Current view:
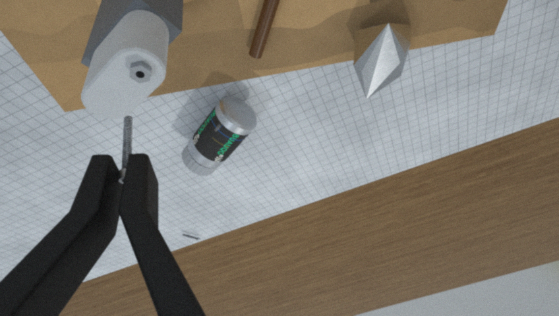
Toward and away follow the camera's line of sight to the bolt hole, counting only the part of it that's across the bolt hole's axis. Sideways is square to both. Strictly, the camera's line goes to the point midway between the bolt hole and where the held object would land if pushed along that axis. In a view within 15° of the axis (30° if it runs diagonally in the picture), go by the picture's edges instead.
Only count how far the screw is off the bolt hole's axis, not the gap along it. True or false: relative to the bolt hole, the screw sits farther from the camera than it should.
False
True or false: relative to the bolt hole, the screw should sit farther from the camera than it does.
True
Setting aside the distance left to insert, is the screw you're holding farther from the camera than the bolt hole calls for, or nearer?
Nearer
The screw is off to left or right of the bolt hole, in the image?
Left
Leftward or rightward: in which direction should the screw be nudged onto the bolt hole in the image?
Rightward
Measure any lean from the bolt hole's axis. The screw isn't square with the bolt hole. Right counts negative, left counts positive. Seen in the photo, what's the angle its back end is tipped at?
-5.0°
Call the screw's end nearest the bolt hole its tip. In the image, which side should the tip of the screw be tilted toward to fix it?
Right
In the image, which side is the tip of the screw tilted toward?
Left
